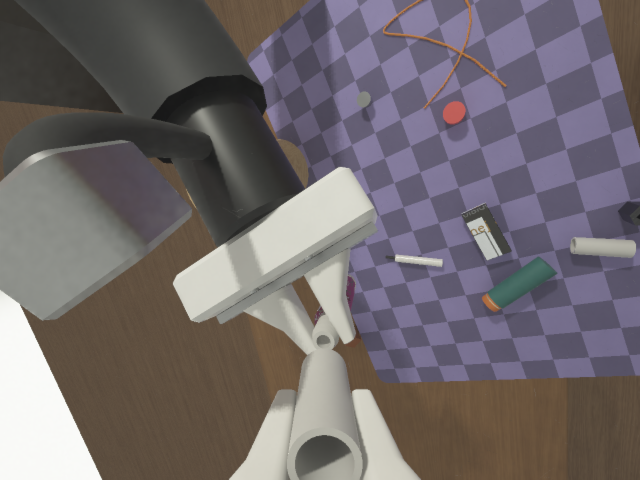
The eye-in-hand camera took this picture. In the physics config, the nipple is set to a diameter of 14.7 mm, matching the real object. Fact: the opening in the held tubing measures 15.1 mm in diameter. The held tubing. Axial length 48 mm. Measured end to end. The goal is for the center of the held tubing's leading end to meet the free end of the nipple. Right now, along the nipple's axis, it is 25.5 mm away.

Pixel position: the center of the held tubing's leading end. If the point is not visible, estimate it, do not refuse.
[323, 370]
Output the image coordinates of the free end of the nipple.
[323, 341]
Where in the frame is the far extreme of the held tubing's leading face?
[317, 391]
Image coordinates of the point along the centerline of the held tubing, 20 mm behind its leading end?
[324, 398]
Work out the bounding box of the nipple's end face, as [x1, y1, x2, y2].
[312, 331, 334, 352]
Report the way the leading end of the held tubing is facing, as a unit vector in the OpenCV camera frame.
[0.01, -0.03, 1.00]
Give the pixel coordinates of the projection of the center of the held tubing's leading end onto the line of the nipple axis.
[313, 369]
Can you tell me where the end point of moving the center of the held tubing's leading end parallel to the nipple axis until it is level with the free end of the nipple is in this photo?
[332, 342]
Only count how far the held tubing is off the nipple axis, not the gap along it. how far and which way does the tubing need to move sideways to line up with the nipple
4.4 mm left
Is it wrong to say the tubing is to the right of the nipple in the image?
No
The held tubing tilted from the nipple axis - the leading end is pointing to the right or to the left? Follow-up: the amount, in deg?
8 degrees left
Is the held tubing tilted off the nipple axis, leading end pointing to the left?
yes
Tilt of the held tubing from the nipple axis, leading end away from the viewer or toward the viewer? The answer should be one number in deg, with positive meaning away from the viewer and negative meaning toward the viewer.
7
